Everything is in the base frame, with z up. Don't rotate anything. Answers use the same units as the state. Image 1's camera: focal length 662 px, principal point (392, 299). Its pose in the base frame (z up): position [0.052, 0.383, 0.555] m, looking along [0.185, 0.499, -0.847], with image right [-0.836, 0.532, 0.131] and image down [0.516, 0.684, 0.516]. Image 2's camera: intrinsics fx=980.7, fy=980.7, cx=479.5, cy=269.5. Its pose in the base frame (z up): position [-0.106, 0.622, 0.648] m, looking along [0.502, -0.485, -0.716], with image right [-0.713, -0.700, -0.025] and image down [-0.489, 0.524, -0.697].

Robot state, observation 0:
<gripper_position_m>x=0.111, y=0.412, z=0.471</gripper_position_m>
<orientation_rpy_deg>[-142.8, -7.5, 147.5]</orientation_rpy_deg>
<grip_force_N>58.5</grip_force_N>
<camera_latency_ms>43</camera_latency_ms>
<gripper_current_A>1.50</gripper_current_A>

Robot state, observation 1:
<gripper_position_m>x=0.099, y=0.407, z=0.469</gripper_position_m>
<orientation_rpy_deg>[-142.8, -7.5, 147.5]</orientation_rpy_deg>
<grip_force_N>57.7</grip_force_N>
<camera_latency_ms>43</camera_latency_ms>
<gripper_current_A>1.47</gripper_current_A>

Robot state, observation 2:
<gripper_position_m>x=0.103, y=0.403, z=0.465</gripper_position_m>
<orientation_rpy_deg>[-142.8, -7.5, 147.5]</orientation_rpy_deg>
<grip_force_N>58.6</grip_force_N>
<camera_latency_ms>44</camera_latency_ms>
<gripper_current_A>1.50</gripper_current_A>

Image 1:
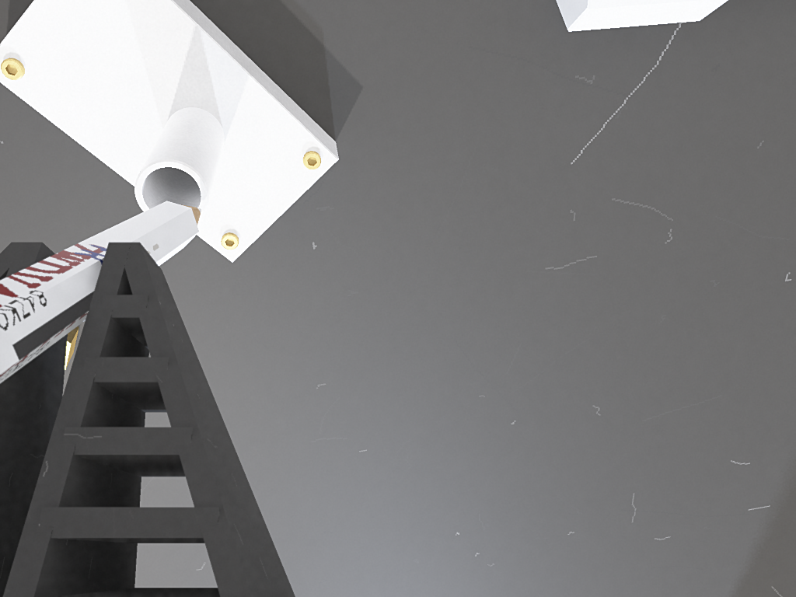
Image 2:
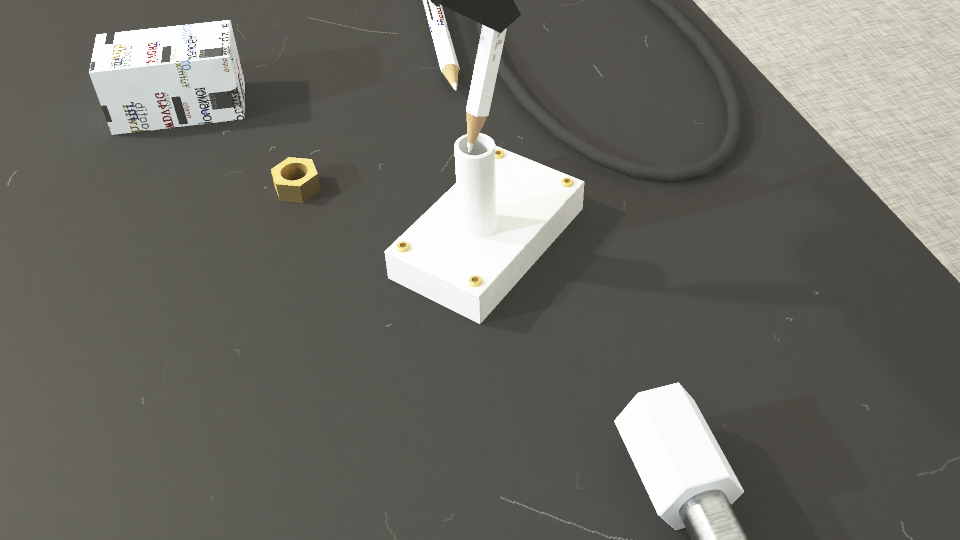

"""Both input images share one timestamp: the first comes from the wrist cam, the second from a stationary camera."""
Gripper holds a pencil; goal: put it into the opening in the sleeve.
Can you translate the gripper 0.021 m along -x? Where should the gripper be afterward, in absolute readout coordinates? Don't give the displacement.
x=0.082, y=0.403, z=0.465

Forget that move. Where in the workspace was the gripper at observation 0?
x=0.111, y=0.412, z=0.471

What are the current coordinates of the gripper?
x=0.103, y=0.403, z=0.465
